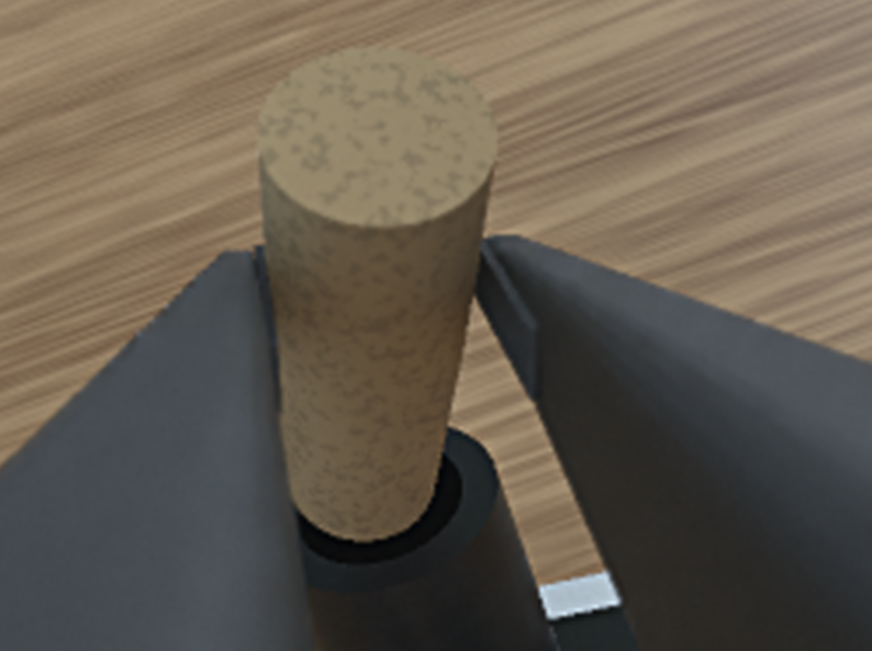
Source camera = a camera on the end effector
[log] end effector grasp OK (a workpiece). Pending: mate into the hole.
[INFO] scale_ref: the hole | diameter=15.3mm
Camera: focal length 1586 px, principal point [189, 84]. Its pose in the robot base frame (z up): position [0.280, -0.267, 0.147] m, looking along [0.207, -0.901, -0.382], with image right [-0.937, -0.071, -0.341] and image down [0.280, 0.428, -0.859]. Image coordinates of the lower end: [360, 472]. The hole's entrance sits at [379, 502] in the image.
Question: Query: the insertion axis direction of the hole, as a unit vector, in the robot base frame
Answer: [0.00, 0.00, -1.00]
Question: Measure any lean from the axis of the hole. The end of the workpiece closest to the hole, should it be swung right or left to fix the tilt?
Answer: It should be swung right.
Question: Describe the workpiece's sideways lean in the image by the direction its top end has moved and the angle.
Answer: Right, 12°
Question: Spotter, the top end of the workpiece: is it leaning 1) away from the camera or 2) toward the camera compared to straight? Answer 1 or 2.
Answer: 2
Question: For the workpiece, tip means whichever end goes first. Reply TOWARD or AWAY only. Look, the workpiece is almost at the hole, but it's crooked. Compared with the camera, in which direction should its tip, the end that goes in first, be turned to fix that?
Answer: TOWARD
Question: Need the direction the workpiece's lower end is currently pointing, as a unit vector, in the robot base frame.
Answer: [0.29, -0.36, -0.88]
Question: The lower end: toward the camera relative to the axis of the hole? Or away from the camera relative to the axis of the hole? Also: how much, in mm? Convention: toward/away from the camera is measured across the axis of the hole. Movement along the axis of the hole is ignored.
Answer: toward, 2 mm
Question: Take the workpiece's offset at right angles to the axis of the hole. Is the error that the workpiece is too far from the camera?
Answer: No
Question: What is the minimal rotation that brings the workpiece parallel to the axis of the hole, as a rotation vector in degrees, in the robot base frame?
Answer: [22, 17, 0]
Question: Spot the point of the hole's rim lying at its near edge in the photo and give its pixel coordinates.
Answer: [400, 556]
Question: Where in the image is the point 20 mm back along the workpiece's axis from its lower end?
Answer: [366, 341]
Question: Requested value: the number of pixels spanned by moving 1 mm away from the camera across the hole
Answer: 7.3
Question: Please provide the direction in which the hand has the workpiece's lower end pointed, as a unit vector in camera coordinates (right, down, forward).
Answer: [0.05, 0.69, 0.73]
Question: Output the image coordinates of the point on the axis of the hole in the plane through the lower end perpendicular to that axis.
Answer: [362, 459]
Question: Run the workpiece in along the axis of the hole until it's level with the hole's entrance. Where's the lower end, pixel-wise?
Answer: [377, 515]
